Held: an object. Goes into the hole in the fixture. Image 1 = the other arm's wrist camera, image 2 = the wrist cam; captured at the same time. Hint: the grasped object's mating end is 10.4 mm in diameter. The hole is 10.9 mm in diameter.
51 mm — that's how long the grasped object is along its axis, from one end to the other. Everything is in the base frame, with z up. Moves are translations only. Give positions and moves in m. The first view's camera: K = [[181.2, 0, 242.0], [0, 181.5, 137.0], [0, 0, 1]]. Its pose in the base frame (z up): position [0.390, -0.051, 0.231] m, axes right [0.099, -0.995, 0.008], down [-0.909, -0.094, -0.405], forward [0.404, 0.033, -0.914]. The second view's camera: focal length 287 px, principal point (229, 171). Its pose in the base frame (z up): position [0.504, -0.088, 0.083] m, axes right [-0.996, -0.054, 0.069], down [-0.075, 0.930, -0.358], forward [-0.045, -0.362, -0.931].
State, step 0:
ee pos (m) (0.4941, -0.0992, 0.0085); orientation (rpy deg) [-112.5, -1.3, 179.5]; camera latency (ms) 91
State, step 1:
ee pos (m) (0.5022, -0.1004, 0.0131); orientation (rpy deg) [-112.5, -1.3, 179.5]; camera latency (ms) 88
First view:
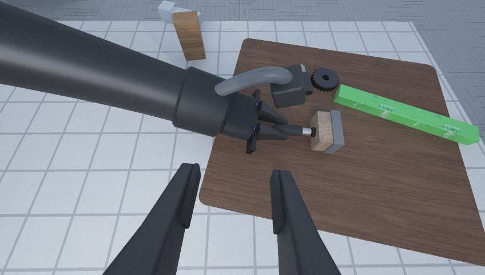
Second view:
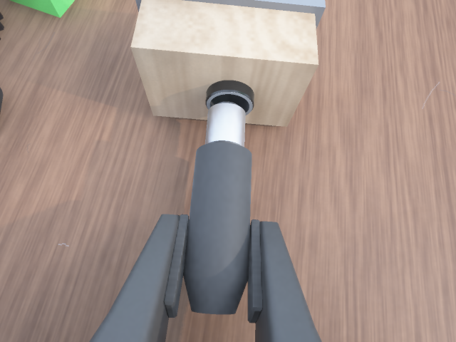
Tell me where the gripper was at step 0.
(0.4941, -0.0992, 0.0085)

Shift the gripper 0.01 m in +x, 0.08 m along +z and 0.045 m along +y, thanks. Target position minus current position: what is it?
(0.0100, 0.0450, 0.0800)

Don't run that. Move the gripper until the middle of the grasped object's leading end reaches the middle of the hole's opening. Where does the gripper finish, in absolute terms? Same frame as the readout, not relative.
(0.5016, -0.1005, 0.0144)

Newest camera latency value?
88 ms
